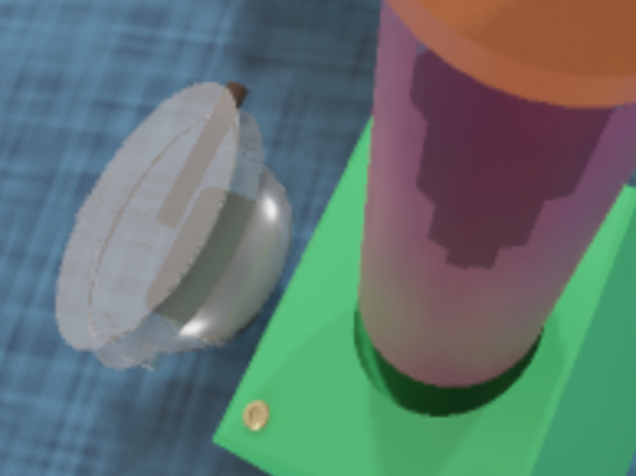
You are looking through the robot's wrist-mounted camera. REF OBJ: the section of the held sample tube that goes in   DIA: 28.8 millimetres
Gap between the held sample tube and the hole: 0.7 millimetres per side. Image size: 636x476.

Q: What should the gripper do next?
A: Swing the held sample tube's top 18° left and 3° toward the top of the picture, pivoting on its leading end. Shift the held sample tube 2.1 mm left and 2.1 mm toward the bottom of the picture. Then slide it straight in.
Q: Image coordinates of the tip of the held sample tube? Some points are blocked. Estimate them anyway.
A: (454, 288)
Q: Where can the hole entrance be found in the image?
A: (449, 314)
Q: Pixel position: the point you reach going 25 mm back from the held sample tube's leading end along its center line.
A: (468, 244)
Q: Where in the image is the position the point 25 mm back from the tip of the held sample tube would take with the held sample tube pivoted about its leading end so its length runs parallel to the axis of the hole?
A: (411, 234)
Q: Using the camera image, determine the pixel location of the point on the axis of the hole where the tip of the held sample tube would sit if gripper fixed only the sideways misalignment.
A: (439, 303)
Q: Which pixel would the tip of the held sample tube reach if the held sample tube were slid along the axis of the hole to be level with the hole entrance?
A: (463, 299)
